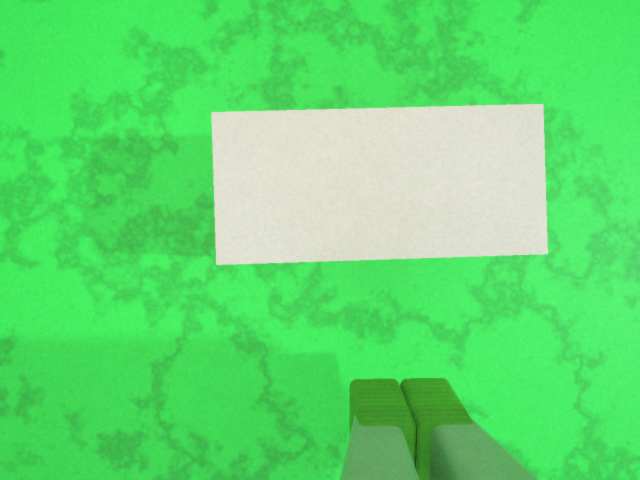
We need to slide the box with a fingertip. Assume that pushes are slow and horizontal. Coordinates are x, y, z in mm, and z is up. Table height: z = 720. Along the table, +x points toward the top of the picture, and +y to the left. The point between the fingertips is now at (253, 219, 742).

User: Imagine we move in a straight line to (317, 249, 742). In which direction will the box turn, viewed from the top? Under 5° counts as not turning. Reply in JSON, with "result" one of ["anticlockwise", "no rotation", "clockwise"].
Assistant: {"result": "clockwise"}

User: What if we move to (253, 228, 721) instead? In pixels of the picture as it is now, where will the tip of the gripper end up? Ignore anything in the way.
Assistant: (351, 384)

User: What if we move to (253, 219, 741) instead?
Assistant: (397, 410)

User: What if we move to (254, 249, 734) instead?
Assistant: (264, 396)
